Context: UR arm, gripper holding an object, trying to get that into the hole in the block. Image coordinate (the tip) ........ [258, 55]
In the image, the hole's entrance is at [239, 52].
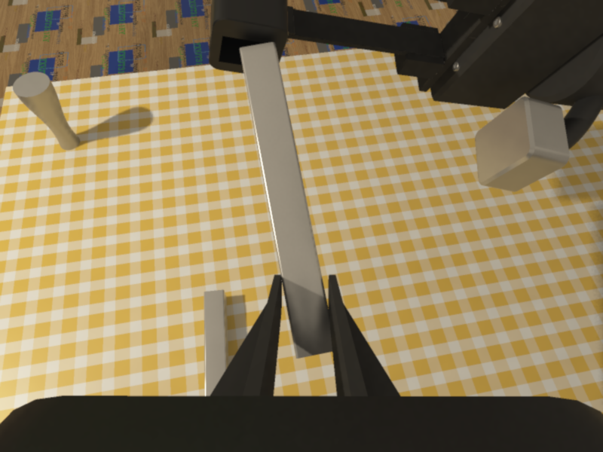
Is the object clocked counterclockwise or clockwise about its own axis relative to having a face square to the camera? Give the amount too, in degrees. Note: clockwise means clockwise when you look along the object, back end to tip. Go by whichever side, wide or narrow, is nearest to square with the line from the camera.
0.7° clockwise
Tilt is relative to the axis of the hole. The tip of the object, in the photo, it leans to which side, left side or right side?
left
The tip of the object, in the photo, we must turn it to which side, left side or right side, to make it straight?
right
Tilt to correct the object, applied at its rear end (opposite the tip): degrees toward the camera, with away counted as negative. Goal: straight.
5.3°
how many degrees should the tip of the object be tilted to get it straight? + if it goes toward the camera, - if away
-5.3°
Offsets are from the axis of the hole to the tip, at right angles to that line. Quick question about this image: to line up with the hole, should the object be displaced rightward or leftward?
It should be displaced leftward.
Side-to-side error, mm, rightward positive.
8 mm
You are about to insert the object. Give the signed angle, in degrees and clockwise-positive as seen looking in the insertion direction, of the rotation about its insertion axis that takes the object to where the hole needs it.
+16.3°
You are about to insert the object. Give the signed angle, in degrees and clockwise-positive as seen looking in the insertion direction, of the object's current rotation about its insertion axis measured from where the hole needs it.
-16.3°
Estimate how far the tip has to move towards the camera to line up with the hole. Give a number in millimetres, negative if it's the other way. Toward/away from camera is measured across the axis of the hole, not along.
-2
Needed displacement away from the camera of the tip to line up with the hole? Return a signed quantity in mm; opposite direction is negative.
2
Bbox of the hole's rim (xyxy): [218, 35, 262, 67]
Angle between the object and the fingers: 64.1°
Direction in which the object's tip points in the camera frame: [-0.19, -0.96, 0.19]
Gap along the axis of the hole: 2 mm
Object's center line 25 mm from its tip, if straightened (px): [258, 105]
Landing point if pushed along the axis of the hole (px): [258, 50]
